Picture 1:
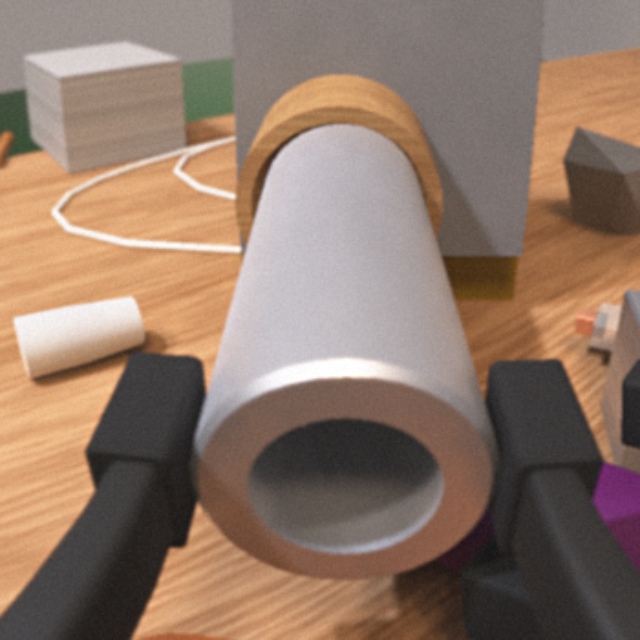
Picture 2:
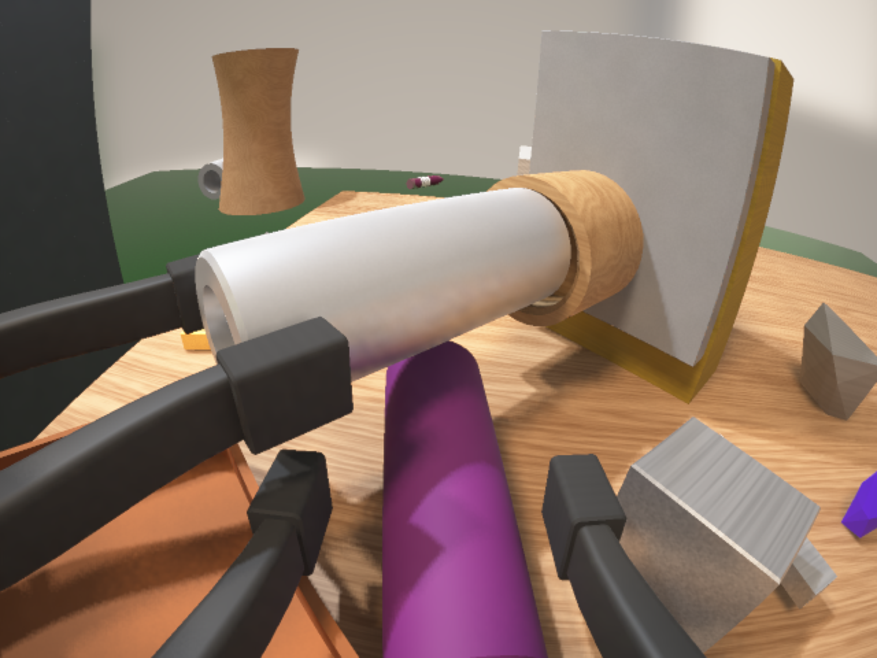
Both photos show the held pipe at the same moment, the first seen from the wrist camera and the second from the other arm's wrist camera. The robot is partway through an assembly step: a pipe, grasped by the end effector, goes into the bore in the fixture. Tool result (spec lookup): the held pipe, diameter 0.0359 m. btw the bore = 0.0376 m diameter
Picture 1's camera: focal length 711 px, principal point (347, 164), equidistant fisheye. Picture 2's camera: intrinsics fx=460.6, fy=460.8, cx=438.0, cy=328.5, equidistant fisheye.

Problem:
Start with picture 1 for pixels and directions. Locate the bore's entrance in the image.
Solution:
(338, 208)
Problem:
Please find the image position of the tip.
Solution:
(341, 199)
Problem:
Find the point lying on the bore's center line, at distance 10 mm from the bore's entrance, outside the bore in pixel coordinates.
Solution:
(337, 225)
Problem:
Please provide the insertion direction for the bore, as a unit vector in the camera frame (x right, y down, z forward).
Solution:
[0.01, -0.32, 0.95]
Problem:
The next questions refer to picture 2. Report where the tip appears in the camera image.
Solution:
(522, 245)
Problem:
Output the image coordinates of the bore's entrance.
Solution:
(525, 252)
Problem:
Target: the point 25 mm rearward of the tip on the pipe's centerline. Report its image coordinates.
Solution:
(465, 261)
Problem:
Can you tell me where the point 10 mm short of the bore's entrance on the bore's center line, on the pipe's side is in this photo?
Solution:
(504, 258)
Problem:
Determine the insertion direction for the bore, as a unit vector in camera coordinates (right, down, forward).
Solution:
[0.76, -0.30, 0.58]
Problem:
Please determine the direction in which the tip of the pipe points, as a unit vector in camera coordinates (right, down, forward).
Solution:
[0.74, -0.30, 0.60]
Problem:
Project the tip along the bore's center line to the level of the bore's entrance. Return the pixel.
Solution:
(528, 243)
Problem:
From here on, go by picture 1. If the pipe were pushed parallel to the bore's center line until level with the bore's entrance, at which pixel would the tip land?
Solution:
(341, 194)
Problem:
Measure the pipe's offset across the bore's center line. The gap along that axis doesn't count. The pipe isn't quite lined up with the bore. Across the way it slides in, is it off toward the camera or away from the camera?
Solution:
toward
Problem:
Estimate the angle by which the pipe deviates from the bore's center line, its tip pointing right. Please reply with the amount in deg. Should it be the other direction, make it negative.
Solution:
-1
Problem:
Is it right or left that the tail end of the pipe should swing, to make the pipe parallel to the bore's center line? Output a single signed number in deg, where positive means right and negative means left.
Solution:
-1
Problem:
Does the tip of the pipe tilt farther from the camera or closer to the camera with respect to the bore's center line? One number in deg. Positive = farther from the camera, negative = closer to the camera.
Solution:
0
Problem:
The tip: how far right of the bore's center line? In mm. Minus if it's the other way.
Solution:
0.6
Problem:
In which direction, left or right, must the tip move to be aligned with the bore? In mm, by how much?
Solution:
0.6 mm left
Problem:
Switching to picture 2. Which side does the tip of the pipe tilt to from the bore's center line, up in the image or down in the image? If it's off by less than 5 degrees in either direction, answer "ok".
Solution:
ok
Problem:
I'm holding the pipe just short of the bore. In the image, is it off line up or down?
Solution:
up
